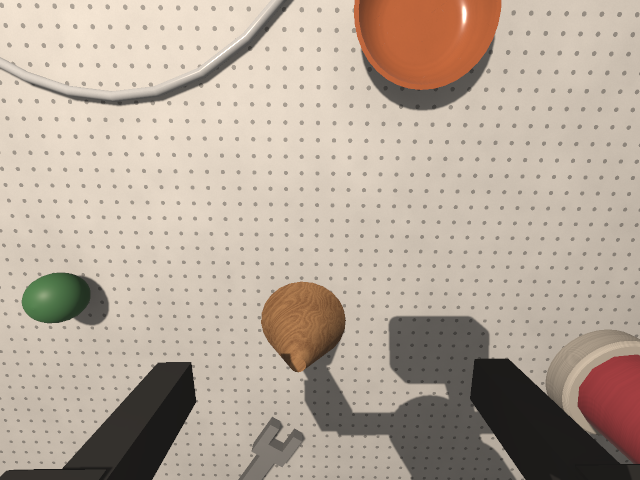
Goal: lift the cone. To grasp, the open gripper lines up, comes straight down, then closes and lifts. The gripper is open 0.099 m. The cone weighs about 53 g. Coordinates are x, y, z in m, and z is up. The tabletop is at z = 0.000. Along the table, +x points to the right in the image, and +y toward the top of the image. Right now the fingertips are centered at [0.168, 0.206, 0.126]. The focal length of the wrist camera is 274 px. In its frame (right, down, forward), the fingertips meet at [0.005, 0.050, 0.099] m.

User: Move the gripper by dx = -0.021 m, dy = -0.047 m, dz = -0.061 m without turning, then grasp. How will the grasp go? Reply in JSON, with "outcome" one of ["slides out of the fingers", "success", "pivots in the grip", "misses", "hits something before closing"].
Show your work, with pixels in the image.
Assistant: Open fingertips: [212, 375] and [373, 373]
Their height above the table: 0.064 m
Way in: clear.
Between the pads: nothing. They close 0.008 m short of it.
Answer: {"outcome": "misses"}
